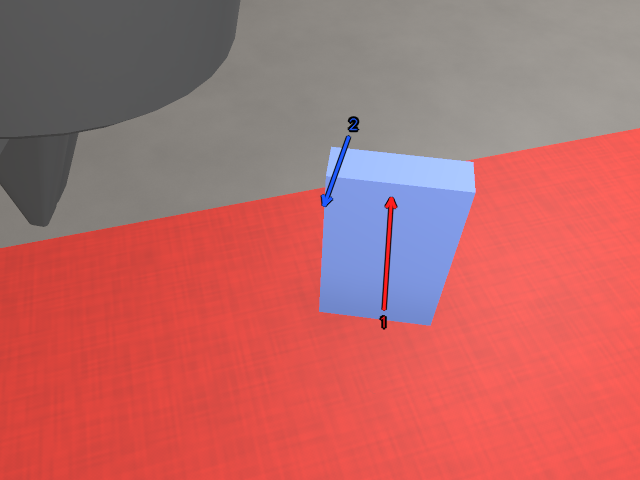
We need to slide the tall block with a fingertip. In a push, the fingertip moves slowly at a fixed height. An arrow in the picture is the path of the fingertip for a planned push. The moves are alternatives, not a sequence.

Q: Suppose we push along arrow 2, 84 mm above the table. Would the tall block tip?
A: Yes.

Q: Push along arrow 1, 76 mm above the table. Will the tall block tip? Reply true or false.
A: true
